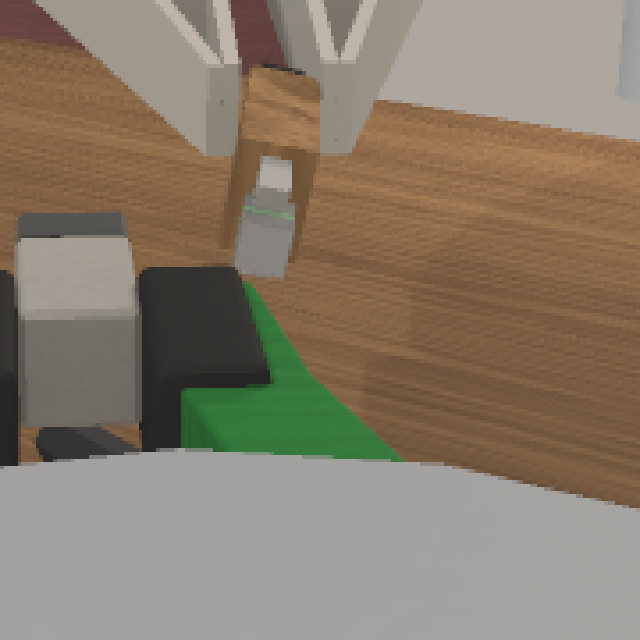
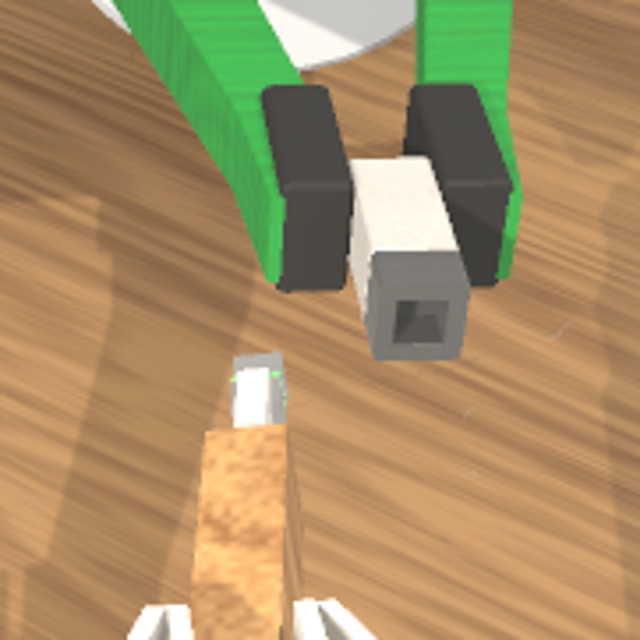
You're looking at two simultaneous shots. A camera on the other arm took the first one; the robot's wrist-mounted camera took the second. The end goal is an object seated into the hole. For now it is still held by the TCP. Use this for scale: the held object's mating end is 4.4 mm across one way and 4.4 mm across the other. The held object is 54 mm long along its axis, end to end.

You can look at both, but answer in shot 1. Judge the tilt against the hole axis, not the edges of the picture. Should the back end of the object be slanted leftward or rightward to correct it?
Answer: It should be slanted leftward.
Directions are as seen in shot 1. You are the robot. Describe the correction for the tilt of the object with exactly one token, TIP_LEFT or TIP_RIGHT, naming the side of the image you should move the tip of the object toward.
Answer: TIP_RIGHT
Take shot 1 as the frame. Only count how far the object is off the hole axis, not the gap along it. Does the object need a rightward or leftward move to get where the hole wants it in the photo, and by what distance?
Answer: Leftward, 15.6 mm
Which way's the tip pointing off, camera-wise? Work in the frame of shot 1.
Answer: Toward the camera.
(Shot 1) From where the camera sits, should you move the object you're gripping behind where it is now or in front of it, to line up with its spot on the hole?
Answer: In front
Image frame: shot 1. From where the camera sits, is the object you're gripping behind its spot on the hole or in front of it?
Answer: Behind
